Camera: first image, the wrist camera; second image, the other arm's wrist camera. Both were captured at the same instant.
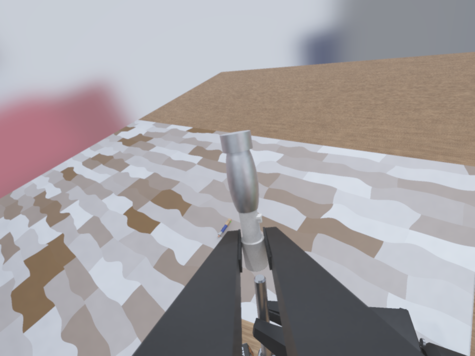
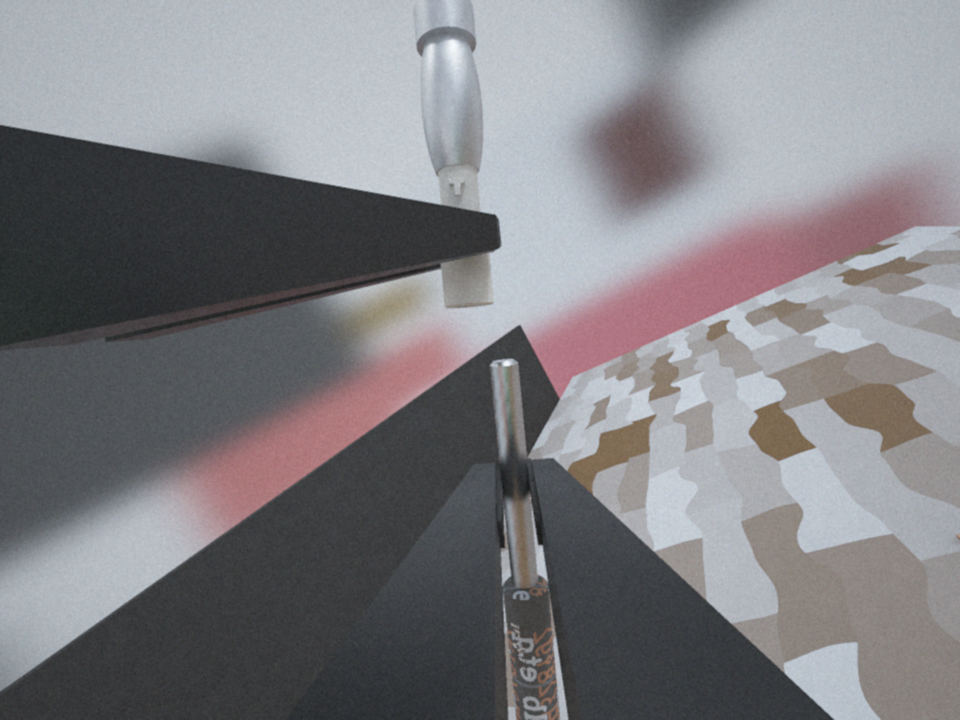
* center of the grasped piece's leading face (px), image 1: (256, 264)
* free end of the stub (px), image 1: (259, 277)
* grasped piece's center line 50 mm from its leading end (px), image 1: (244, 188)
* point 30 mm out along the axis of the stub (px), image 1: (255, 238)
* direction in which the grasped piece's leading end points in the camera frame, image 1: [0.16, 0.96, 0.24]
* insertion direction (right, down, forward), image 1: [0.11, 0.95, 0.28]
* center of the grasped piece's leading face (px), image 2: (469, 305)
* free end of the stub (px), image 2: (503, 360)
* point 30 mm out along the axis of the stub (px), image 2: (493, 256)
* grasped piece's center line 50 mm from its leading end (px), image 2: (453, 126)
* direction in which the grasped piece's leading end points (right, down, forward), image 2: [0.09, 1.00, 0.04]
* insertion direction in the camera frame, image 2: [0.10, 0.99, 0.11]
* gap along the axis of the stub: 0.0167 m
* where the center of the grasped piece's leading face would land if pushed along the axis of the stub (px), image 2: (475, 364)
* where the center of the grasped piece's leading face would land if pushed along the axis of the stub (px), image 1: (259, 286)
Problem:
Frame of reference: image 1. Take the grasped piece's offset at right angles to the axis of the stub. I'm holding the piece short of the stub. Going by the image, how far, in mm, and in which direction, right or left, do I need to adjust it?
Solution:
1.1 mm, right
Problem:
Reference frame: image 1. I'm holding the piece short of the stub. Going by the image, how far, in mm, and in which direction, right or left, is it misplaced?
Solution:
1.1 mm, left
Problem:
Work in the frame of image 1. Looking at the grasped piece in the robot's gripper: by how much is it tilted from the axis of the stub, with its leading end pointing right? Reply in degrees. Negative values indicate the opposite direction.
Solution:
3
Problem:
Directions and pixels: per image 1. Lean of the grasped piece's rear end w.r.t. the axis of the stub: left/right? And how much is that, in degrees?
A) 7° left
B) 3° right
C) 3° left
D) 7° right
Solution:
C
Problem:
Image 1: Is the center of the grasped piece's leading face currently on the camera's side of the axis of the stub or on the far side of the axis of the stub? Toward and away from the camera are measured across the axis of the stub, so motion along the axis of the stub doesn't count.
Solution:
camera's side
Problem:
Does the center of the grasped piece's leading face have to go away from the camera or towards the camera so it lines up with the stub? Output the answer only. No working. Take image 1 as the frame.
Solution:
away
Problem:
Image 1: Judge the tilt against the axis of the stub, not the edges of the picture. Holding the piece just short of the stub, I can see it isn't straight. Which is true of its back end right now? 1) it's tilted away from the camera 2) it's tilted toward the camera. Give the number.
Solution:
1
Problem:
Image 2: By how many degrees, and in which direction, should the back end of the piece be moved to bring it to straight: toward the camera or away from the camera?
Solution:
4°, toward the camera
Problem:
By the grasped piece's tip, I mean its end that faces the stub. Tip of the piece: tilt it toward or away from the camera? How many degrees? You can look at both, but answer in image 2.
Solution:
Away, 4°
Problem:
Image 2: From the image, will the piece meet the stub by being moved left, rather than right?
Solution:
No
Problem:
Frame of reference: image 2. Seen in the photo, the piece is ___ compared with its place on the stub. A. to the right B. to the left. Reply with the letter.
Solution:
B
